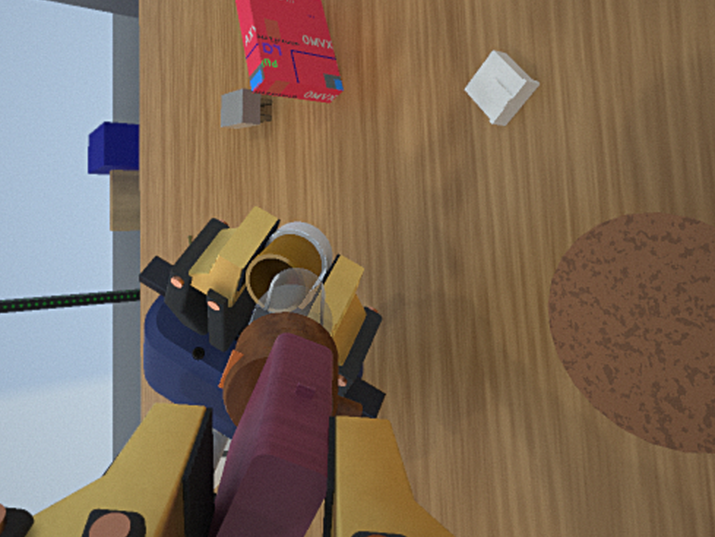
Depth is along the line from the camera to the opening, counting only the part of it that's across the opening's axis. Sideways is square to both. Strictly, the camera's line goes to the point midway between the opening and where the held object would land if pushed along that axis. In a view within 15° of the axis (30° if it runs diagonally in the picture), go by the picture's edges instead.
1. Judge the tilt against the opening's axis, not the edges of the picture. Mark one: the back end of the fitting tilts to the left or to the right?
right
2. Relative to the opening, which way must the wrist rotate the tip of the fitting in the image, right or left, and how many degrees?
Right, 12 degrees
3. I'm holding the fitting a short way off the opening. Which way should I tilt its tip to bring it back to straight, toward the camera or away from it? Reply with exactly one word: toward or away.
toward
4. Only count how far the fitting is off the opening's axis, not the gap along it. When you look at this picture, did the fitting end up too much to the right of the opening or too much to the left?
right
